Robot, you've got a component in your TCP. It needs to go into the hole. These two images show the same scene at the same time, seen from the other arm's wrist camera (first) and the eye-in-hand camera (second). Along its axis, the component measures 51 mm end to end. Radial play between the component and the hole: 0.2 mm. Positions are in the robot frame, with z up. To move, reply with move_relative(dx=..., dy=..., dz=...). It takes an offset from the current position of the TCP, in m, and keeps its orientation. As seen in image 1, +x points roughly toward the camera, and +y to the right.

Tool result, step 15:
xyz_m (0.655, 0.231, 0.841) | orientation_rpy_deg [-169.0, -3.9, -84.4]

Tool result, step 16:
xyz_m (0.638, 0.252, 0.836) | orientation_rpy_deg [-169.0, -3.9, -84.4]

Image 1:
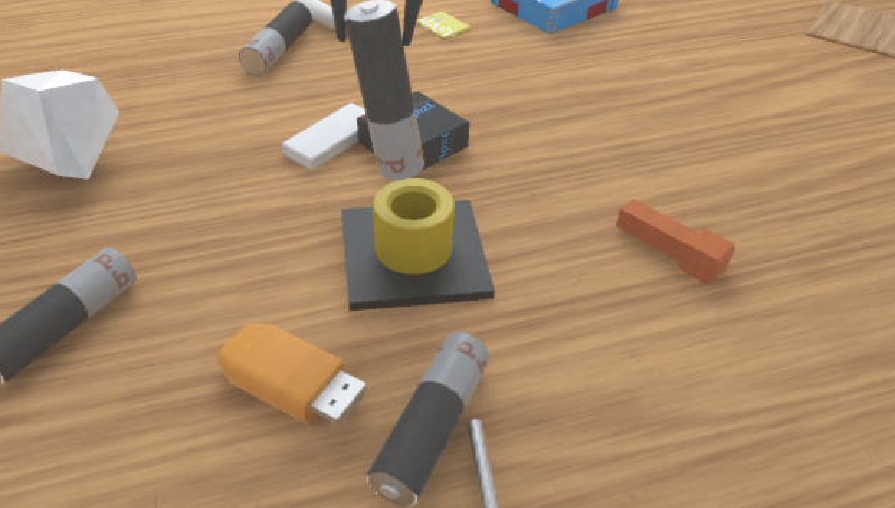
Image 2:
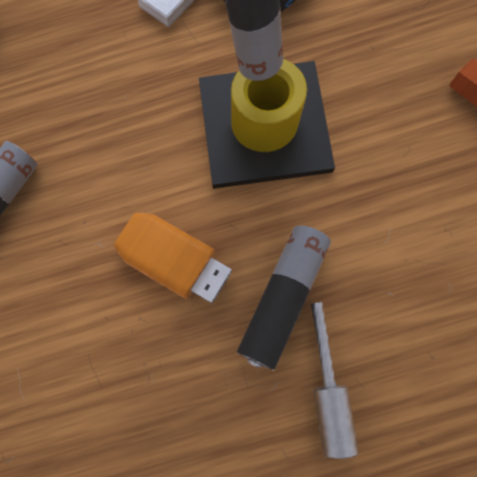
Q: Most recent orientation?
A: [-169.0, -3.9, -84.4]

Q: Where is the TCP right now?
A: (0.638, 0.252, 0.836)

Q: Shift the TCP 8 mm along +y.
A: move_relative(dx=0.000, dy=0.008, dz=0.000)

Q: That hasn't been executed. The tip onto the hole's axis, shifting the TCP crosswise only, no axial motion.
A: move_relative(dx=0.000, dy=0.004, dz=0.000)
